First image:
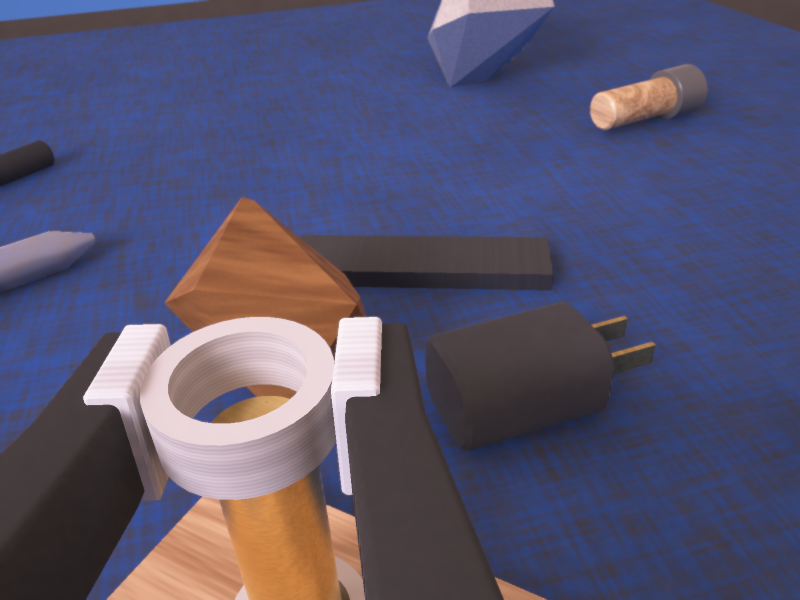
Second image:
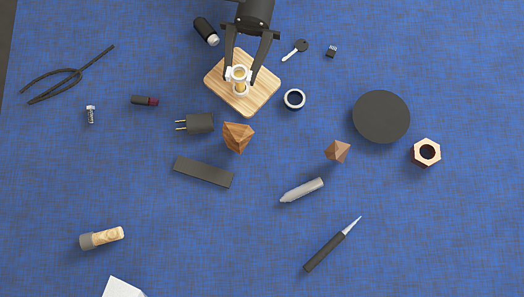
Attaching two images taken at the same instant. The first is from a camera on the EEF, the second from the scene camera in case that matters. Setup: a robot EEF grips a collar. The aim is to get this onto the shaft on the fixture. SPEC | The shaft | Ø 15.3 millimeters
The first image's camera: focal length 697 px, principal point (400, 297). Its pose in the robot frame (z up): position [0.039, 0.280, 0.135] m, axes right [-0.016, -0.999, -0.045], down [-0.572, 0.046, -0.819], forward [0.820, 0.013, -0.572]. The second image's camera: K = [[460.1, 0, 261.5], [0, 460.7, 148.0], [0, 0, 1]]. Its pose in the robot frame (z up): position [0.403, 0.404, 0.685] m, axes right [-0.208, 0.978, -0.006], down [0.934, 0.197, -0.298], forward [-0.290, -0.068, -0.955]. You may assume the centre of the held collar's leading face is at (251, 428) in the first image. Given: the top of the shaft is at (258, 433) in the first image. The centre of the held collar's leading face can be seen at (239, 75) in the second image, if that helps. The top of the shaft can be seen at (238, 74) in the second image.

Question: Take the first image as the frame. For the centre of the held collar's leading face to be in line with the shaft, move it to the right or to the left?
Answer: right

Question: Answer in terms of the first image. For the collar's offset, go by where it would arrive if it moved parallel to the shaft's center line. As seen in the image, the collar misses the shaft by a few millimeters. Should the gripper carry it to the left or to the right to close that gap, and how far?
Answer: To the right, 0.8 mm
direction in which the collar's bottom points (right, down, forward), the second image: [0.01, 0.30, 0.95]

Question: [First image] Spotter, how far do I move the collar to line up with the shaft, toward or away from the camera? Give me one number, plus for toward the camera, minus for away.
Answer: +1.1 mm

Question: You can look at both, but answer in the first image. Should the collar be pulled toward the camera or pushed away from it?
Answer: pulled
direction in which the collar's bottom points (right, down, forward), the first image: [0.04, 0.82, 0.57]
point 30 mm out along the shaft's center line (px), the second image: (237, 65)
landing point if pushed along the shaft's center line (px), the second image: (239, 75)
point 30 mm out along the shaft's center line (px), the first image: (217, 250)
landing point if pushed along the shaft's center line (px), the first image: (251, 429)
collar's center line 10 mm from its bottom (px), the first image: (239, 375)
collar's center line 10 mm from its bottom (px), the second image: (239, 72)
